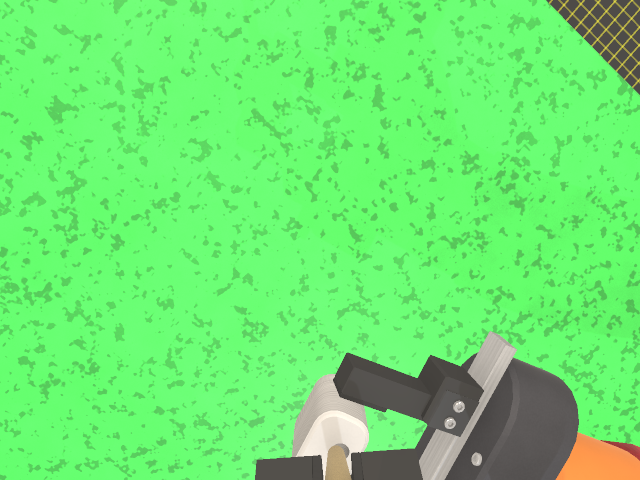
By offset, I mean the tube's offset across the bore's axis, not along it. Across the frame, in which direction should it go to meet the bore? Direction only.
right

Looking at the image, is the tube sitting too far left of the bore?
Yes

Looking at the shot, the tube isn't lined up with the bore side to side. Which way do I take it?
Right

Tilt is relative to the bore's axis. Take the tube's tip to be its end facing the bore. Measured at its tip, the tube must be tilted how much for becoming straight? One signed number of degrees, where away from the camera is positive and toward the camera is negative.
-26.3°
